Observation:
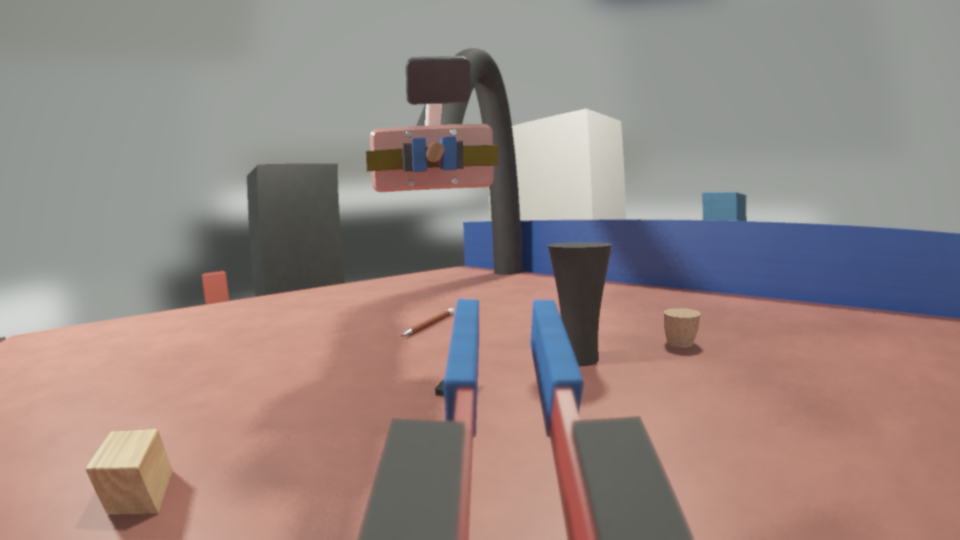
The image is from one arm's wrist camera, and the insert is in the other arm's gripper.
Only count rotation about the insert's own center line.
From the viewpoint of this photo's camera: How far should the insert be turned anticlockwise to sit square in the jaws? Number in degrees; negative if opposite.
25
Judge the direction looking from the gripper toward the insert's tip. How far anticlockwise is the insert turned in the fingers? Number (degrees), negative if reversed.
25
